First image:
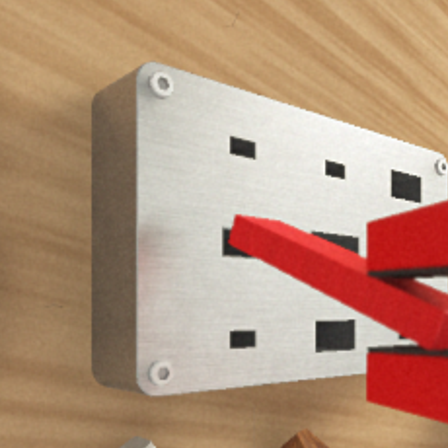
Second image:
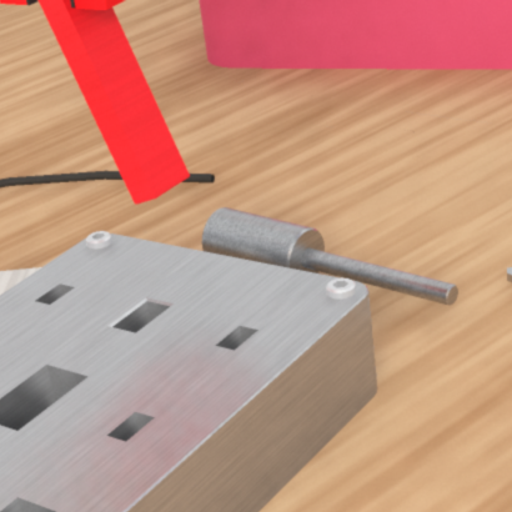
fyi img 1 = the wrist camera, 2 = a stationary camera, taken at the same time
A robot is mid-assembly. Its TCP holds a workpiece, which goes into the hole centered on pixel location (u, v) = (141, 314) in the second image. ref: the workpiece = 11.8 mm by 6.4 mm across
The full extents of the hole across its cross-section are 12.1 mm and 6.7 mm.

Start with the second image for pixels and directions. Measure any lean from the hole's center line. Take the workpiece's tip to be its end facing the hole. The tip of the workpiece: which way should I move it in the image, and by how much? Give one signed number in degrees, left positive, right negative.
15°
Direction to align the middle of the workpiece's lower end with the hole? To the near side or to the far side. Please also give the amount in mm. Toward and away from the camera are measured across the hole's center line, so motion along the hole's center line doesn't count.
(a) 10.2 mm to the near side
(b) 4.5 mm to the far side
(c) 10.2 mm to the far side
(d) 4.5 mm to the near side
a
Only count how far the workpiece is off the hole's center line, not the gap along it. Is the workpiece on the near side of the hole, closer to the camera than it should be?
No
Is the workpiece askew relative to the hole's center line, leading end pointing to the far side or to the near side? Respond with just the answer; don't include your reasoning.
near side
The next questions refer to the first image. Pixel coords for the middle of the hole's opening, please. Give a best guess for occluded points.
(243, 243)
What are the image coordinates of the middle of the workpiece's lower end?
(253, 231)
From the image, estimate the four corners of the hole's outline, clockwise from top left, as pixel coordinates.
(223, 228), (261, 233), (261, 258), (223, 254)
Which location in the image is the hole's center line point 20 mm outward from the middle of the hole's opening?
(294, 236)
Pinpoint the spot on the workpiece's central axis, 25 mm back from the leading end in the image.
(328, 266)
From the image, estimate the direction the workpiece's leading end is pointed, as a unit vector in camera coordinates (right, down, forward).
[-0.65, -0.36, 0.67]
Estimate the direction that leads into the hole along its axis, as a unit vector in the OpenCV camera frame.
[-0.70, 0.00, 0.71]
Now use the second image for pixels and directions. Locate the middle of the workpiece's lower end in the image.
(163, 190)
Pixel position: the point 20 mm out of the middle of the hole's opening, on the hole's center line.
(124, 229)
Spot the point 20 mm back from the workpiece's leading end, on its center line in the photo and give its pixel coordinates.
(121, 102)
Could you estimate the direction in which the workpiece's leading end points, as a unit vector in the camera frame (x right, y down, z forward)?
[0.42, 0.87, 0.25]
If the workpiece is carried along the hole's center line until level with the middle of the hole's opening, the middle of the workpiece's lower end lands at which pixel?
(179, 285)
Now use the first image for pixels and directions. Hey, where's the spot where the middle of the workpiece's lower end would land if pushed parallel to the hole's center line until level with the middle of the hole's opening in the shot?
(197, 239)
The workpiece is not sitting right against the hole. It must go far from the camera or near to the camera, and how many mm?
Far from the camera, by 13.5 mm.
